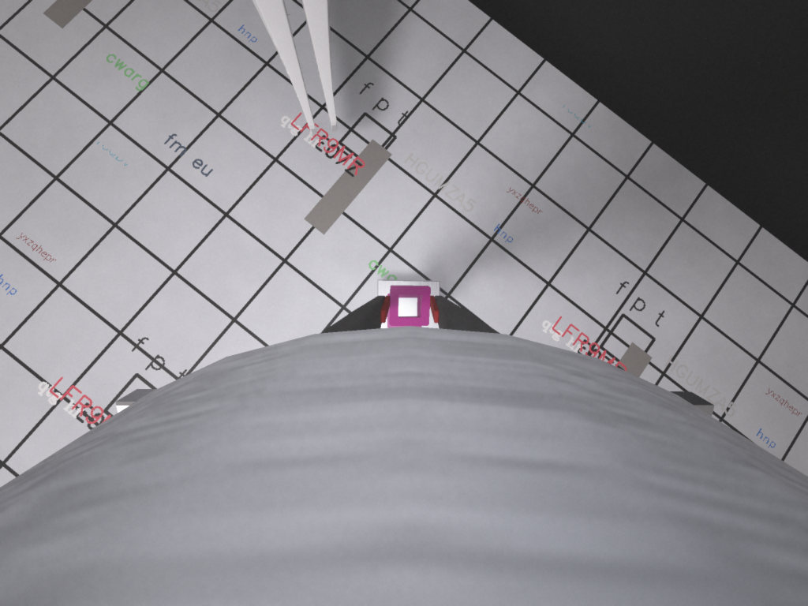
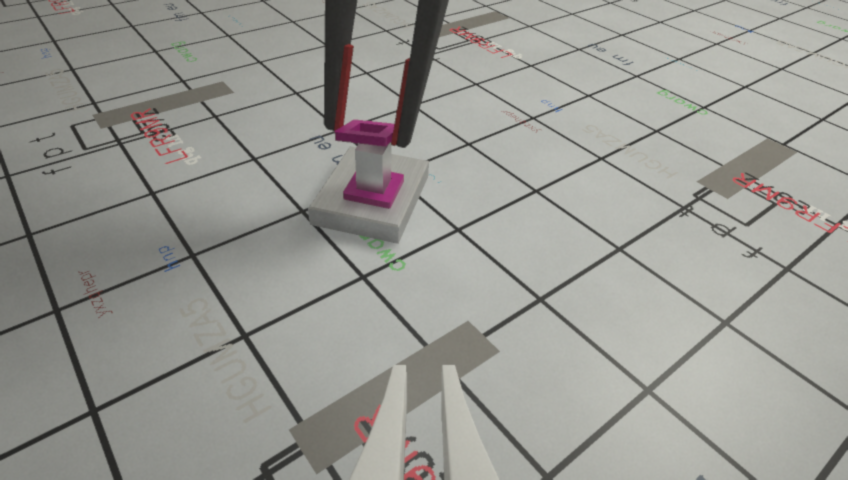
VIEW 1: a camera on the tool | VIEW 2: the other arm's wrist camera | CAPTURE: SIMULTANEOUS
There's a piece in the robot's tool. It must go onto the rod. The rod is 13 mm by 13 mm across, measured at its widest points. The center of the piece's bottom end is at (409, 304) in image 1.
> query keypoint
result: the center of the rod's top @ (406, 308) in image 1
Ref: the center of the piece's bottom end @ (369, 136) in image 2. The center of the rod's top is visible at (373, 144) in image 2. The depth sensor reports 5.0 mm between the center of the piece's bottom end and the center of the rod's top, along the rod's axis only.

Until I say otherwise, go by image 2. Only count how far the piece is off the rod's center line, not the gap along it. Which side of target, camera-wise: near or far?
Near.
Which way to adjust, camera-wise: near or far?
Far.
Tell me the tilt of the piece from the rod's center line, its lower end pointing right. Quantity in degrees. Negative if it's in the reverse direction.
-1
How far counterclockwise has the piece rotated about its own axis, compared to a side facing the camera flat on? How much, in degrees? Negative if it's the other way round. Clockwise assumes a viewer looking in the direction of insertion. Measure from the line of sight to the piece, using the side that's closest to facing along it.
-19
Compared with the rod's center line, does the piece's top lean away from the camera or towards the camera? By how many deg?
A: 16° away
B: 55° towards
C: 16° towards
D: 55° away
A
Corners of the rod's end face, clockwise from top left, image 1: (396, 297), (417, 297), (417, 319), (395, 318)
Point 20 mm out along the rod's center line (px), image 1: (408, 305)
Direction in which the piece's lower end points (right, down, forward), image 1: [-0.12, -0.19, 0.97]
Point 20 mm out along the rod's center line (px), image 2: (372, 105)
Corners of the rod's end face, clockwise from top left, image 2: (364, 135), (391, 140), (382, 155), (354, 149)
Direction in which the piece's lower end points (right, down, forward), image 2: [-0.04, 0.90, 0.44]
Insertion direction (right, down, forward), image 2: [-0.05, 0.73, 0.68]
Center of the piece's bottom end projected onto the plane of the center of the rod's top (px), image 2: (369, 146)
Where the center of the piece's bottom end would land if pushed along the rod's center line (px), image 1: (408, 305)
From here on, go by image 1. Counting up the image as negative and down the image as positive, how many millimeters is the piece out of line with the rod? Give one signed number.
-1.7 mm
